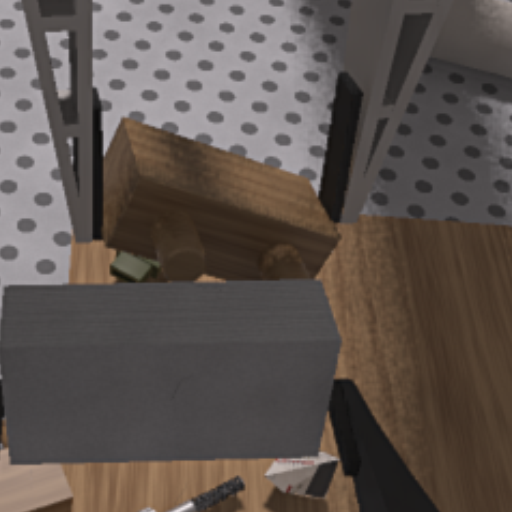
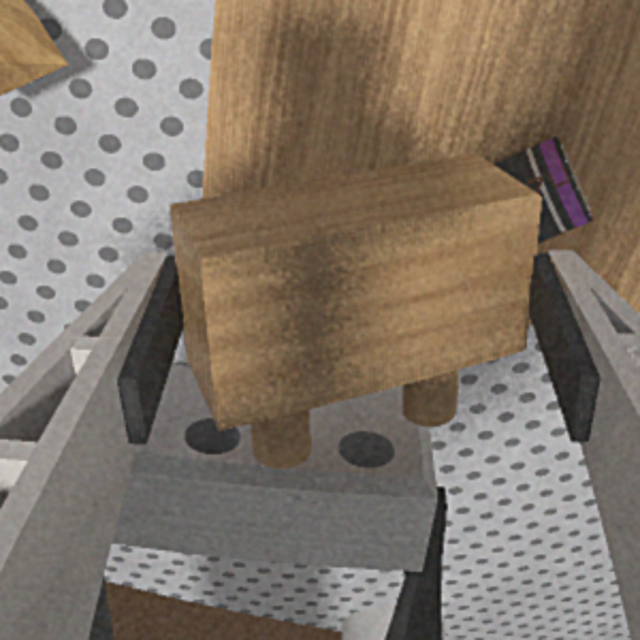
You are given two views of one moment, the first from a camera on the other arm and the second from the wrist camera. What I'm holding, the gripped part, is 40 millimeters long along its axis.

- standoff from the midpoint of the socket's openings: 5.2 mm
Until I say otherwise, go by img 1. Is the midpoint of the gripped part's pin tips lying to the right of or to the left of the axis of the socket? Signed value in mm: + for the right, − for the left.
10.8
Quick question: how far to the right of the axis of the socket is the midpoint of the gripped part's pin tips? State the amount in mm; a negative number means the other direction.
10.8
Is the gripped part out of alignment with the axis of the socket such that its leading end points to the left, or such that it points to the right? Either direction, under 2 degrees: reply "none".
right
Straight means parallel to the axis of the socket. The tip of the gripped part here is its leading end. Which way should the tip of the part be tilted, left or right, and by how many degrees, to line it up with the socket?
Left, 5 degrees
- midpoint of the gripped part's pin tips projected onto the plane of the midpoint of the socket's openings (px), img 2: [354, 457]
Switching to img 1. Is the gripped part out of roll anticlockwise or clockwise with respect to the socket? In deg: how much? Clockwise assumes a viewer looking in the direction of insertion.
23 degrees anticlockwise
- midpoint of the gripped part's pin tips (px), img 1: [241, 283]
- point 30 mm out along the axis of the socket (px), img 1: [176, 224]
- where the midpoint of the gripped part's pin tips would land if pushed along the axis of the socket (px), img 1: [245, 299]
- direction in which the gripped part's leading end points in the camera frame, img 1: [0.13, 0.63, -0.76]
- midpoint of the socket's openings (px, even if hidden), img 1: [189, 309]
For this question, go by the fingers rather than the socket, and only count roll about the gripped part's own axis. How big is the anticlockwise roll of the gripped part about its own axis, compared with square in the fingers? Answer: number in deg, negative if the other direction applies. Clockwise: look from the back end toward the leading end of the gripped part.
23
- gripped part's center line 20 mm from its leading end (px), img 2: [357, 325]
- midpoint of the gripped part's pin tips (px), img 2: [357, 432]
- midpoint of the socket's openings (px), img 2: [289, 443]
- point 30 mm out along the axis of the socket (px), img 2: [300, 284]
